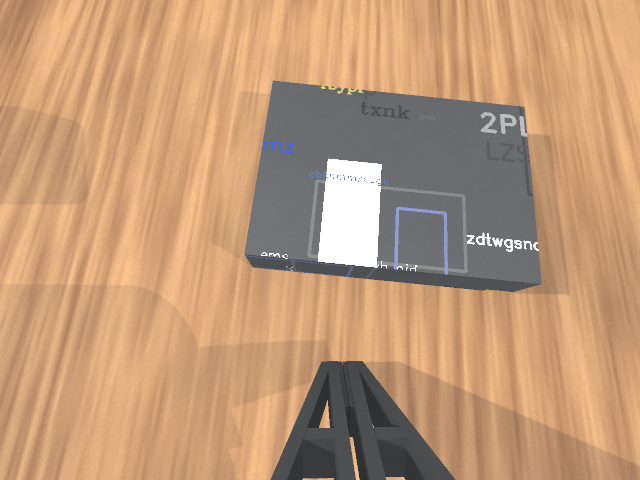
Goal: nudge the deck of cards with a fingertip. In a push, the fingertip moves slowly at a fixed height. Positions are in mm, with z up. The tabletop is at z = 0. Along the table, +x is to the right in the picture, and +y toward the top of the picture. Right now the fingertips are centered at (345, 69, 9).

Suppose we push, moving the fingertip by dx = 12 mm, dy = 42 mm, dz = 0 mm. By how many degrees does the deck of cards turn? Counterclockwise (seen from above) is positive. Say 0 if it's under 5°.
0
